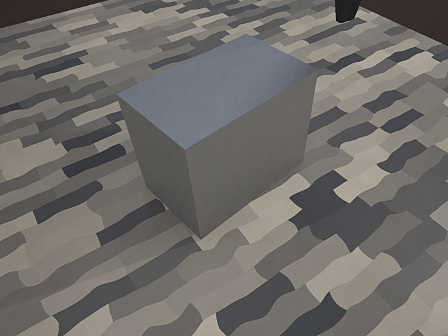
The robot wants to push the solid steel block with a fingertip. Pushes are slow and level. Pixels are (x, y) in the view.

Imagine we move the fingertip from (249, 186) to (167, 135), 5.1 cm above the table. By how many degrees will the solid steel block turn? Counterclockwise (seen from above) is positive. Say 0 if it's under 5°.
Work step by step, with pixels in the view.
In the view, it goes mostly left.
The center of mass is at (224, 133). Projected to the push's height, it's at (223, 117).
The push's line passes below the center of mass.
Pushing left, below the center of mass, turns it clockwise.
Answer: -41
